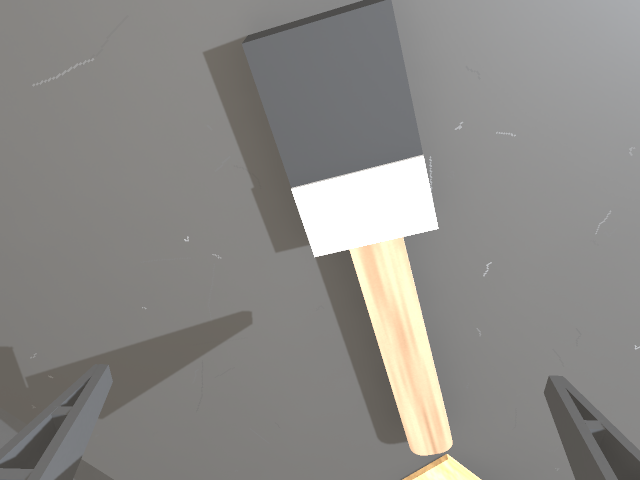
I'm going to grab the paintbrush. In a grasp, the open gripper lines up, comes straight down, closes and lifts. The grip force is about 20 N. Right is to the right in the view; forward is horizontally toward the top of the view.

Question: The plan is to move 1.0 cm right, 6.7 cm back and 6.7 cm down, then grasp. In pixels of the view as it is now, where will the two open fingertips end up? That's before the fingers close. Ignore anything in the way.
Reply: (226, 376) and (480, 383)

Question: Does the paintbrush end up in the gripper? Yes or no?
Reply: Yes
